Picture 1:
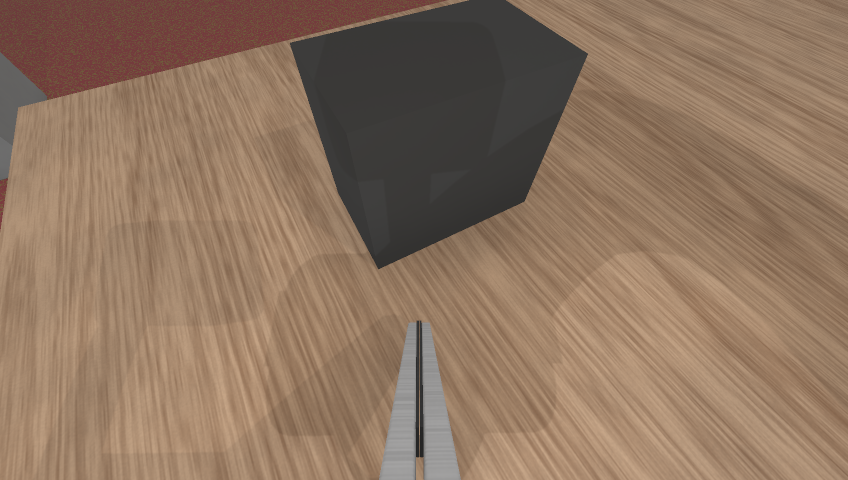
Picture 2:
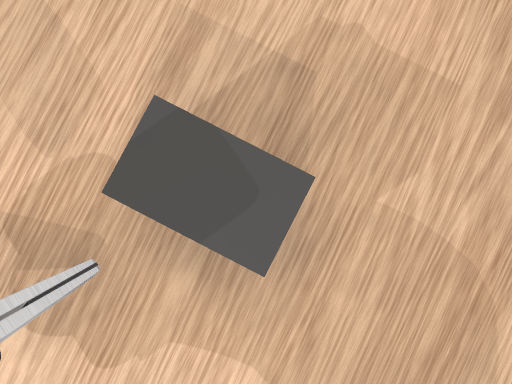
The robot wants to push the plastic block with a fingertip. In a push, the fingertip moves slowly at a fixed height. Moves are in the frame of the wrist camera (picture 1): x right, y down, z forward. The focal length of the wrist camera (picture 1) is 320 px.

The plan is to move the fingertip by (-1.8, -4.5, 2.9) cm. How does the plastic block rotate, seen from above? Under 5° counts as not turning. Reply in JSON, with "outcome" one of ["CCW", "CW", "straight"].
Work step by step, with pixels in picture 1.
The push goes from (419, 332) to (380, 212).
In picture 1, it goes mostly up.
The center of mass is at (433, 140). Projected to the push's height, it's at (431, 183).
The push's line passes left of the center of mass.
Pushing up, left of the center of mass, turns it clockwise.
Answer: {"outcome": "CW"}

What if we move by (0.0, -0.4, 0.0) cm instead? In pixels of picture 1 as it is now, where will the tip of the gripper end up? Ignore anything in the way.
(419, 322)
